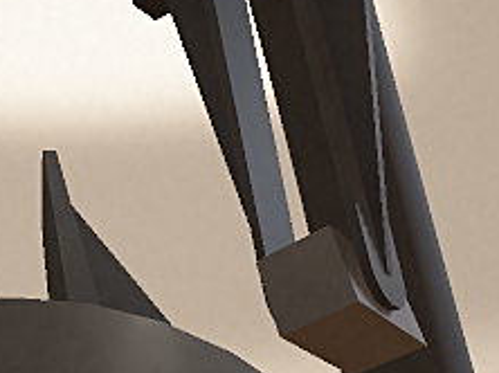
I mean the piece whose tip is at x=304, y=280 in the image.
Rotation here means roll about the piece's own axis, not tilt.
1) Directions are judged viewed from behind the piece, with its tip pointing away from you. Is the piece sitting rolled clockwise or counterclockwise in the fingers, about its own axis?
clockwise
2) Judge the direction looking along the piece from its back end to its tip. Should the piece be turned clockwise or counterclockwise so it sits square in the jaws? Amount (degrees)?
counterclockwise, 10°
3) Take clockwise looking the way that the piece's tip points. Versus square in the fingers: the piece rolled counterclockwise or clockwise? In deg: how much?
clockwise, 10°
